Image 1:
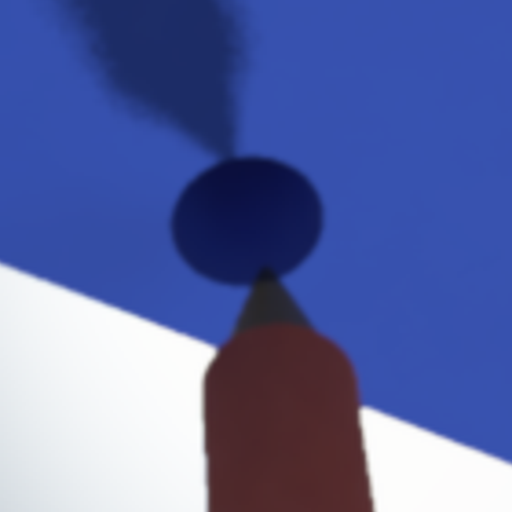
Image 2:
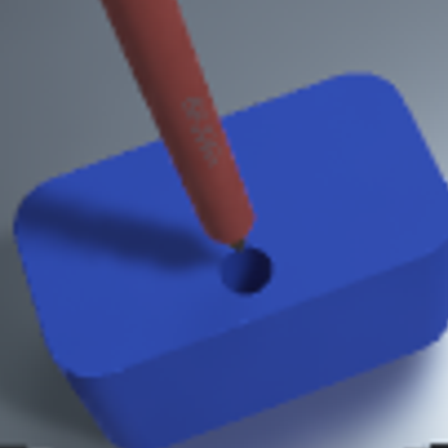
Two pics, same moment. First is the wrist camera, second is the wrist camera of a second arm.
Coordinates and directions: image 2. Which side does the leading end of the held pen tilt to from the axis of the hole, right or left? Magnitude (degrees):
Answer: right, 3°

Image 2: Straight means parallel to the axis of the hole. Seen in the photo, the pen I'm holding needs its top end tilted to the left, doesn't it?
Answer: No

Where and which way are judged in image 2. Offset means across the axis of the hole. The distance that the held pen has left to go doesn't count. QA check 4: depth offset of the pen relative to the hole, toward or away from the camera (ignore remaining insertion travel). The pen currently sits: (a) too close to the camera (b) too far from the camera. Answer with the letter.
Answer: b

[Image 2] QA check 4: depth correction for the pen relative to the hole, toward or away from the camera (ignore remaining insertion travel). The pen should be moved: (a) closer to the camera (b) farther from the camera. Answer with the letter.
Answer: a

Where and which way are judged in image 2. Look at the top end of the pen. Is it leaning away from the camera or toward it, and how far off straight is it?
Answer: Toward the camera, 2 degrees

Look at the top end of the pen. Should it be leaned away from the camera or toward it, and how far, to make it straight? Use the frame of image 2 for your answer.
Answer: Away from the camera, 2 degrees
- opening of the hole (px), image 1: x=247, y=222
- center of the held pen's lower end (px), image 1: x=266, y=272
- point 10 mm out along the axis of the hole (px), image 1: x=264, y=302
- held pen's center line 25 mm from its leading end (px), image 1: x=290, y=505
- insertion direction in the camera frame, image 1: [-0.02, -0.48, 0.87]
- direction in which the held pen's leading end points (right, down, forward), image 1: [0.05, -0.48, 0.87]
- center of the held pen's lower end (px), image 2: x=240, y=250
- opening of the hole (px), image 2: x=246, y=270
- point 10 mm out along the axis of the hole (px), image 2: x=240, y=247
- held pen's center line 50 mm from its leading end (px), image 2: x=186, y=117
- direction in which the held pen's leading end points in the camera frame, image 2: [0.09, 0.48, 0.88]
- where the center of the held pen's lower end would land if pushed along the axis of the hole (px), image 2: x=245, y=267
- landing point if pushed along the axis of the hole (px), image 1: x=253, y=214
